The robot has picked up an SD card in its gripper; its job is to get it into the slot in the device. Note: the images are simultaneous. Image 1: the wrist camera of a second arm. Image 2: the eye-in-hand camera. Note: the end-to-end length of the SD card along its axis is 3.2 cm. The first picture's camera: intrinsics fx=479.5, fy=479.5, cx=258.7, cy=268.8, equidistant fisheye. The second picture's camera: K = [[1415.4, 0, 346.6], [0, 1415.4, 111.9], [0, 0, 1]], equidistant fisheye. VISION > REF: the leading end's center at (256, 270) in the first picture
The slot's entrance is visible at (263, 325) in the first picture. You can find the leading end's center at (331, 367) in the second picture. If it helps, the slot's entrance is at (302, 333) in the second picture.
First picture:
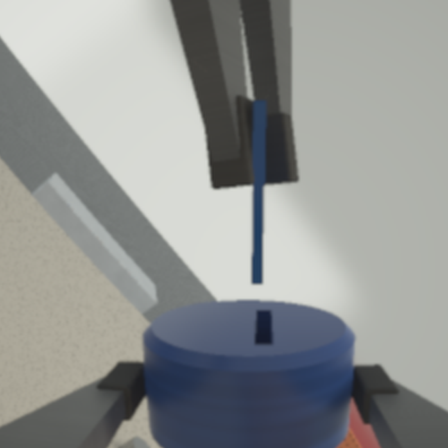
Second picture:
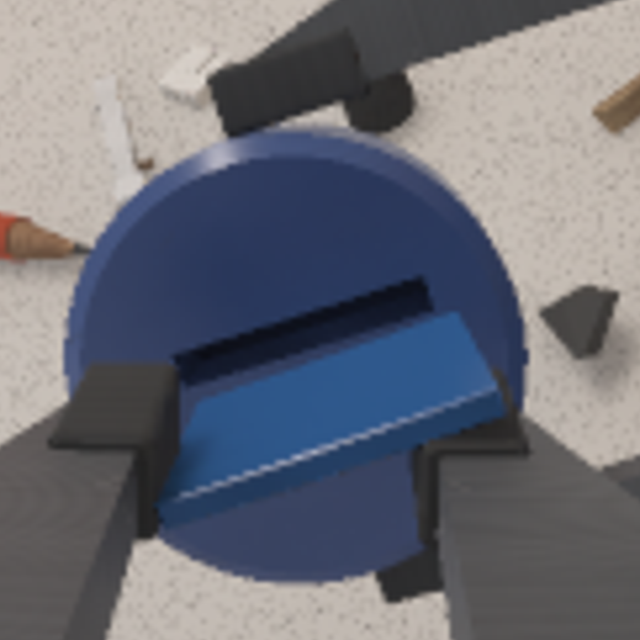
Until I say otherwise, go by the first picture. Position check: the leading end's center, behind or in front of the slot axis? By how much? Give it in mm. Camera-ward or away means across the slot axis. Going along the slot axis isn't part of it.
In front, 2.8 mm

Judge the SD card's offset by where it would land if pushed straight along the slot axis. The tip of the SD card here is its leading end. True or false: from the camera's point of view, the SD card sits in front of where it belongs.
True

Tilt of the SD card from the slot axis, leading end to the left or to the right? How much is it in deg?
Left, 1°

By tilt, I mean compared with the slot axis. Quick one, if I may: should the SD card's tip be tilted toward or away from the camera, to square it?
Toward

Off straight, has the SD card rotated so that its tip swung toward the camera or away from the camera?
Away from the camera

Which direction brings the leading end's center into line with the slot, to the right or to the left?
Right

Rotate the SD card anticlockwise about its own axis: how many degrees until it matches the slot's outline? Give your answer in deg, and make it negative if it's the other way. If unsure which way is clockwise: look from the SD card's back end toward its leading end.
-2

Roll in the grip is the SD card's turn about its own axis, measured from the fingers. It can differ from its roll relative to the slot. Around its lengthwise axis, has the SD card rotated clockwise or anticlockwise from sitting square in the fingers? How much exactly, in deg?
Anticlockwise, 21°
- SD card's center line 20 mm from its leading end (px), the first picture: (257, 169)
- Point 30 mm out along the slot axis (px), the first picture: (265, 181)
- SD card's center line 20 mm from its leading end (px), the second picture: (330, 420)
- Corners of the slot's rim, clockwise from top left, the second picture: (171, 354), (423, 275), (434, 310), (184, 389)
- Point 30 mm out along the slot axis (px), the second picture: (281, 408)
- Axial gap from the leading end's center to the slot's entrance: 12.2 mm
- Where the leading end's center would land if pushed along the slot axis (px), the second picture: (335, 340)
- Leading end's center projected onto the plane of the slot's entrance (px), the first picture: (256, 329)
